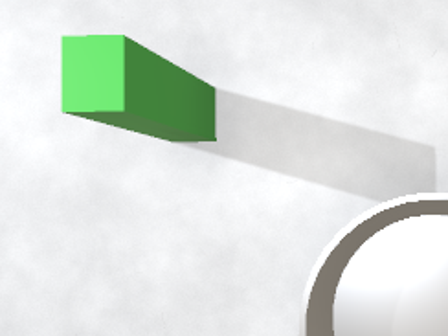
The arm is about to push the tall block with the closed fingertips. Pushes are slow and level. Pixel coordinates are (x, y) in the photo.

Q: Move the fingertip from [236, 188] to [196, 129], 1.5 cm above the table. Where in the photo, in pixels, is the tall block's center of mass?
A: [152, 97]

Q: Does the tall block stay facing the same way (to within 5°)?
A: Yes
